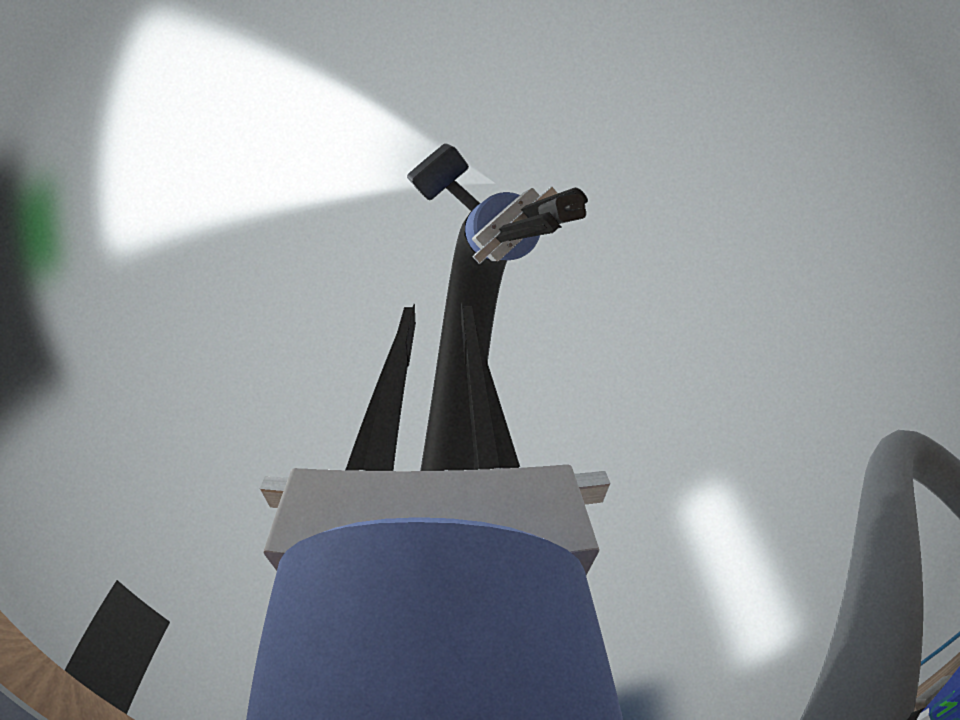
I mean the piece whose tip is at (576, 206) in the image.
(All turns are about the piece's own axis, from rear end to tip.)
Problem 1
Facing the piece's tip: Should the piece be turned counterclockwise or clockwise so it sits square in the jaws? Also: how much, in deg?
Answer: Counterclockwise, 28.9 degrees
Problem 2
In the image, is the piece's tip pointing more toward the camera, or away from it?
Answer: Toward
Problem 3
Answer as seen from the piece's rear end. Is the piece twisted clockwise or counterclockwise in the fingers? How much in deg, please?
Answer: Counterclockwise, 28.9 degrees
